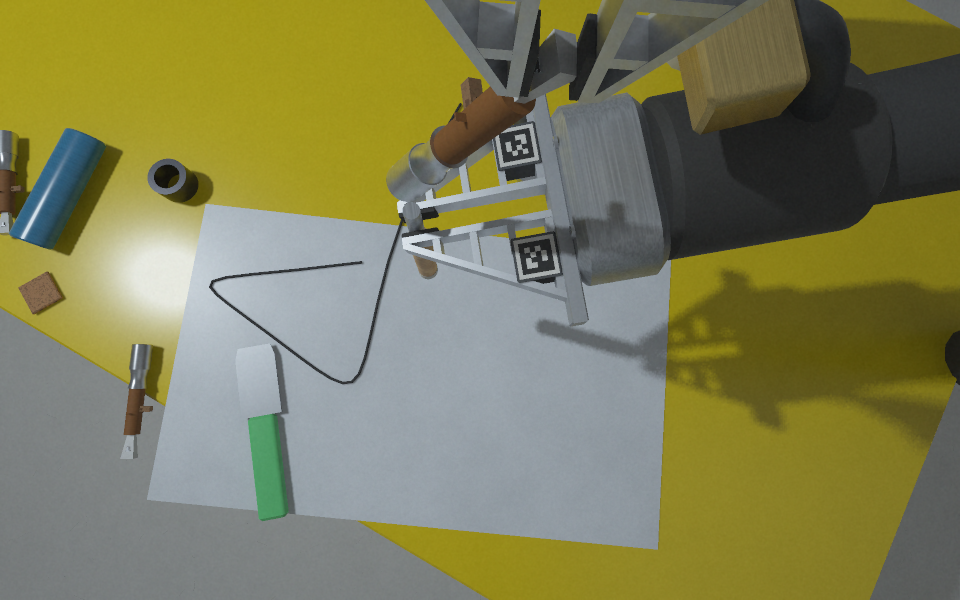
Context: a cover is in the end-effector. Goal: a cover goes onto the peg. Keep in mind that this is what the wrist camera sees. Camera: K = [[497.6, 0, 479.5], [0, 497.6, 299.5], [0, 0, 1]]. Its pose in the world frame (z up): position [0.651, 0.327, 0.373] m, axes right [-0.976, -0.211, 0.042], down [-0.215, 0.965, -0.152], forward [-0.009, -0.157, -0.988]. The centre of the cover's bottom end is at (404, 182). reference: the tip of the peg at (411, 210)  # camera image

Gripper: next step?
Swing the cover's top 27.5 degrees left and 9.8 degrees away from the camera, pivoting on its lower end. Shift the cover 0.25 cm towards the camera. Then guide it straight on.
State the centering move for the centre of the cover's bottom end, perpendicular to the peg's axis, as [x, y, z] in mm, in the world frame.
[-0.9, 2.3, 0.0]
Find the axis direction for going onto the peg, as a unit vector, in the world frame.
[0.00, 0.00, -1.00]
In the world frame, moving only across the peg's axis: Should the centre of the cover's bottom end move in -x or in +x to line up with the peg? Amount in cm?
-x, 0.09 cm
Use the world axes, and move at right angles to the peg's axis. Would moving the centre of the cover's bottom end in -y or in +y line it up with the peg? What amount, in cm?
+y, 0.23 cm
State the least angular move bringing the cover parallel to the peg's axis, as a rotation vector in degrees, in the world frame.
[-5, 29, 0]
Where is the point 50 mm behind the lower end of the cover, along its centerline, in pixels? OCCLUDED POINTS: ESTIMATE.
(487, 117)
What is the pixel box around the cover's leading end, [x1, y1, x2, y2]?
[385, 163, 422, 202]
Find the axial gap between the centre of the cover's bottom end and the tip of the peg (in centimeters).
2.00 cm
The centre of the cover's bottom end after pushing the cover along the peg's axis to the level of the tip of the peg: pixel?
(410, 204)
